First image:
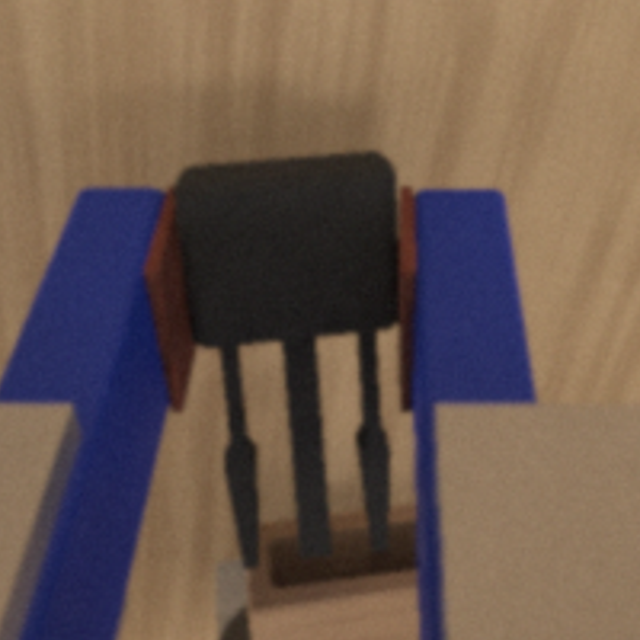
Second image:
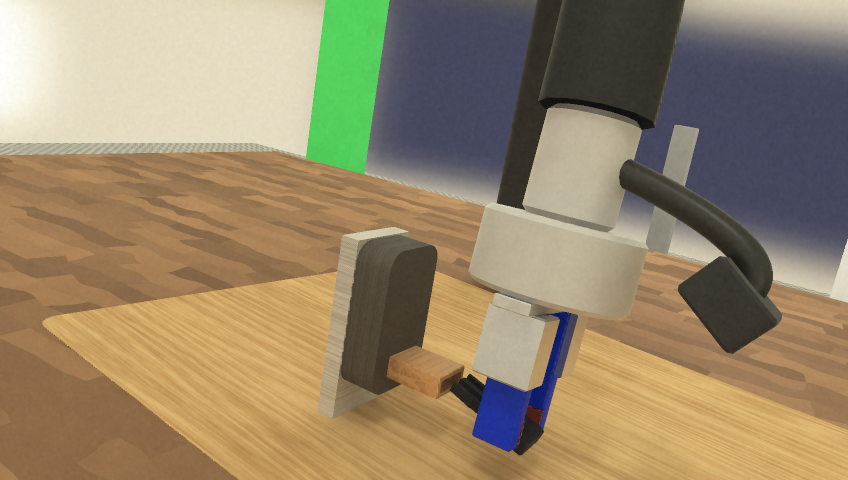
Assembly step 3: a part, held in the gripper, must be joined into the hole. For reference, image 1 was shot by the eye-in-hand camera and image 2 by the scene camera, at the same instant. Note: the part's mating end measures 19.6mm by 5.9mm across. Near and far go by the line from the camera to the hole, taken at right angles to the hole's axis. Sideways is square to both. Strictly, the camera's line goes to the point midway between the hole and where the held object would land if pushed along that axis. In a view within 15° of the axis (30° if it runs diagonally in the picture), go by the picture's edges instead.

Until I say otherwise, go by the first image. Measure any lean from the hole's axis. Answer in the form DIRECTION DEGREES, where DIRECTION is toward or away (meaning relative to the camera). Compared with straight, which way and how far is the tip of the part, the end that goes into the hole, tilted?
toward 19
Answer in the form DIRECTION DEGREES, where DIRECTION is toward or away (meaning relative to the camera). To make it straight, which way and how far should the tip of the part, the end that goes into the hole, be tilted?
away 19
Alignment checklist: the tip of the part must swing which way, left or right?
left
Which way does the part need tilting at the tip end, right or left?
Left
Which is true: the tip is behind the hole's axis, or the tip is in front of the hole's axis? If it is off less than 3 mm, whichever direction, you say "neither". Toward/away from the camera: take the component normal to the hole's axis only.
neither
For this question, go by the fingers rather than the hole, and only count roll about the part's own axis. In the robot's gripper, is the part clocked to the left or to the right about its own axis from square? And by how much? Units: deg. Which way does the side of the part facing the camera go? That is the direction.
Right, 8°
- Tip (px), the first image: (314, 544)
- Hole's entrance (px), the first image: (349, 552)
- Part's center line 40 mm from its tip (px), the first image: (290, 242)
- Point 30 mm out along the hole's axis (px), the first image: (351, 392)
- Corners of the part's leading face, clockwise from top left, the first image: (242, 538), (382, 520), (388, 550), (242, 569)
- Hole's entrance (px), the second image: (451, 382)
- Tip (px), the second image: (460, 381)
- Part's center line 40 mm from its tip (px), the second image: (519, 431)
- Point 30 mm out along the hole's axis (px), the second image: (501, 403)
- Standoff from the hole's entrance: 3.0 mm
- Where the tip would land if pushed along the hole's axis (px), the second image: (455, 379)
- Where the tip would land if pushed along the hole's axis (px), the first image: (315, 558)
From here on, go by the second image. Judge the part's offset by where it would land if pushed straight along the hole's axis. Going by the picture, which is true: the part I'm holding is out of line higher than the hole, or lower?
higher
